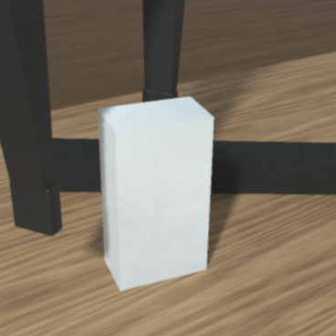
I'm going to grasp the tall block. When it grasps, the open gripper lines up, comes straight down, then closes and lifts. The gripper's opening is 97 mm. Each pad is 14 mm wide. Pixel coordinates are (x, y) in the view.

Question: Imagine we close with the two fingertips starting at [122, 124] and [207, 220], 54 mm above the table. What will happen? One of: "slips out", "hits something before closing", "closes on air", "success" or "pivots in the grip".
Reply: success
